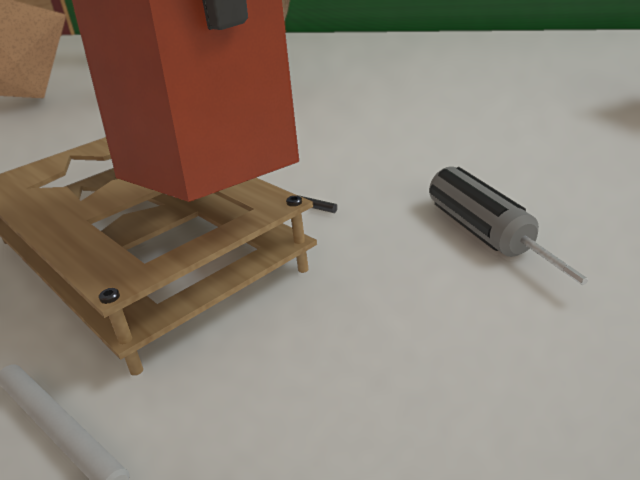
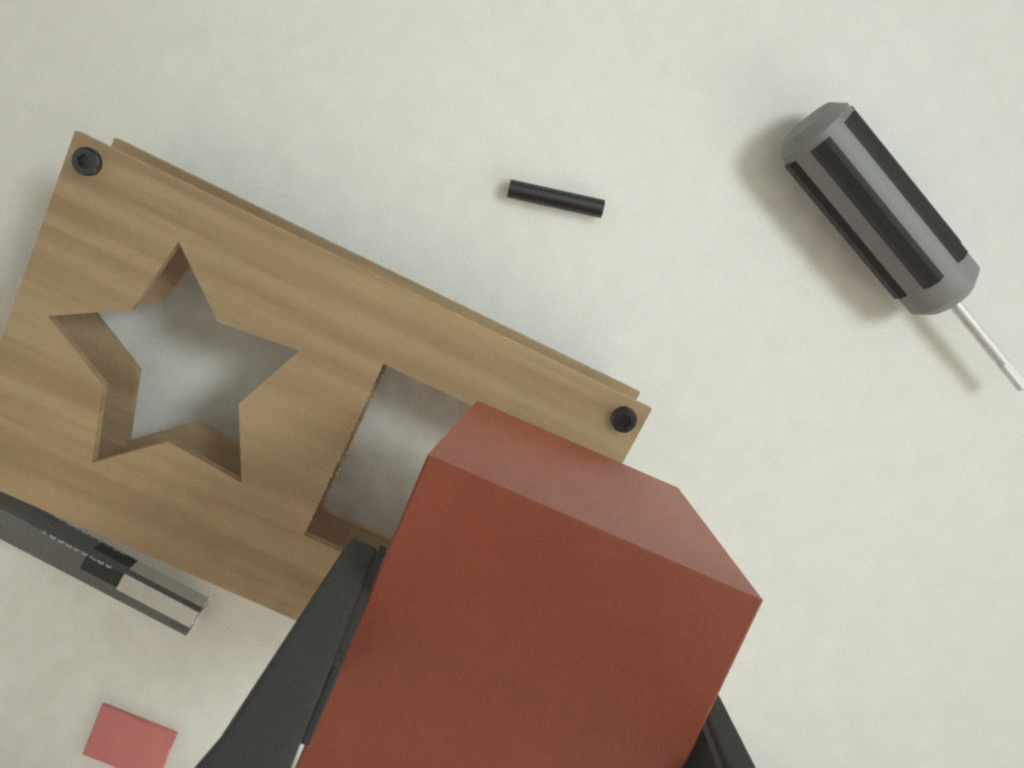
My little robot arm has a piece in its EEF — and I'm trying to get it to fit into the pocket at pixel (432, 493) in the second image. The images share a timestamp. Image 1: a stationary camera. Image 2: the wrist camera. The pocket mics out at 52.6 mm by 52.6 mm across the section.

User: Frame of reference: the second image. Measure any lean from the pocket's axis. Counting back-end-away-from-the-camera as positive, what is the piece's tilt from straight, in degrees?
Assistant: -7.4 degrees

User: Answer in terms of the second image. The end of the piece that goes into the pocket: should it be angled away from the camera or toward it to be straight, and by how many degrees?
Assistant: Toward the camera, 7.4°

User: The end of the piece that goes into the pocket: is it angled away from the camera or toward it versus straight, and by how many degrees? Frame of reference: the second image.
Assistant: Away from the camera, 7.4°

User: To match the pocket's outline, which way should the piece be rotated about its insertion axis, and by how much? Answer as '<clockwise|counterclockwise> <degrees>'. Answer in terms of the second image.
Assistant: clockwise 3.0

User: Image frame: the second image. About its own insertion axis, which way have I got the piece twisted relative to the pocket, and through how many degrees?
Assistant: Counterclockwise, through 3.0 degrees.

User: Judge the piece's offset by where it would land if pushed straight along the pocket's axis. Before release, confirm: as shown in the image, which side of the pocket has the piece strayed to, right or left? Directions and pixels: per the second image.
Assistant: Right

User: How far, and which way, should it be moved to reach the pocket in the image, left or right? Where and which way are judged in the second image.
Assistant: 26.6 mm left

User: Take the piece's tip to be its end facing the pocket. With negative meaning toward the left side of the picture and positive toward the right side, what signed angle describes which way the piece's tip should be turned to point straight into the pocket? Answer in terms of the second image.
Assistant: -3.6°

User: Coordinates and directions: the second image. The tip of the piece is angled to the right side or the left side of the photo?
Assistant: It is angled to the right side.
